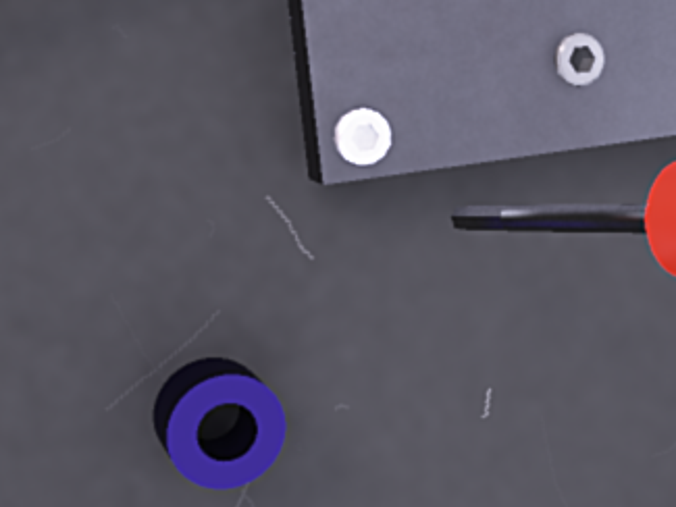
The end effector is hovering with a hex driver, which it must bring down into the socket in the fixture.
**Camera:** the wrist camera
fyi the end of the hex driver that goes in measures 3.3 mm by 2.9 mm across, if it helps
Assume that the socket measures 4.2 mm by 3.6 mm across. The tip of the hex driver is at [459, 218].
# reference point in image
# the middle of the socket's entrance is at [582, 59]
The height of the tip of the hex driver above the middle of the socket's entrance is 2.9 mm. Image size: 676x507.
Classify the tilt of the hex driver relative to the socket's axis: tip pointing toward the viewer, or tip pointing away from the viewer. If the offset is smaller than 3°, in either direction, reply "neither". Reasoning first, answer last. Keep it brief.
Tip at [459, 218]
30 mm back along its center line: [626, 218]
If it were straight, that would be at [557, 251]
The difference has a component of 68.2 px away from the viewer
At about 7.91 px/mm, that's 68.2 / 7.91 = 8.6 mm
Its rear end leans asin(8.6 / 30) = 17° that way, so its tip points toward the viewer
Answer: Toward
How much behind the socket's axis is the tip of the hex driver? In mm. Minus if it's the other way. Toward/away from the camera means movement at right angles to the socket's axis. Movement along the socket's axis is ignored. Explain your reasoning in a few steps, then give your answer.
Tip at [459, 218], socket at [582, 59]
Gap along the axis ≈ 2.9 mm
Pushed straight in, it lands at [451, 215]
Its miss has a component of 102.8 px toward the viewer
Scale that way ≈ 6.87 px/mm
Offset = 102.8 / 6.87 = 15.0 mm
Answer: -15.0
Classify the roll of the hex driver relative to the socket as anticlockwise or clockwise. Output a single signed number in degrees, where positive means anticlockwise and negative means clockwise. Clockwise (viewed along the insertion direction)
-18
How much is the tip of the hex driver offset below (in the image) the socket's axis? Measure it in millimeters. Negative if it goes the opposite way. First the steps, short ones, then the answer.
Tip at [459, 218], socket at [582, 59]
Gap along the axis ≈ 2.9 mm
Pushed straight in, it lands at [451, 215]
Its miss has a component of 175.8 px toward the bottom of the picture
Scale that way ≈ 7.49 px/mm
Offset = 175.8 / 7.49 = 23.5 mm
Answer: 23.5
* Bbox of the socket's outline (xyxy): [569, 45, 595, 73]
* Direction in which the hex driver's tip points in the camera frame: [-0.71, 0.00, 0.71]
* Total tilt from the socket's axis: 19°
